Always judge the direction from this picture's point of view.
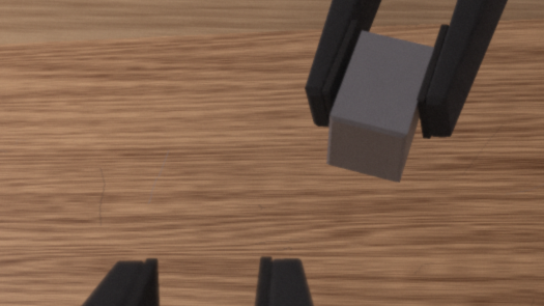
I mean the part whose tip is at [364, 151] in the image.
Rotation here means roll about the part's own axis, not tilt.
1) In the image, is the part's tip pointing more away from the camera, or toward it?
toward
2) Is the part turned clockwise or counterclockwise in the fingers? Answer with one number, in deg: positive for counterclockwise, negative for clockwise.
-13
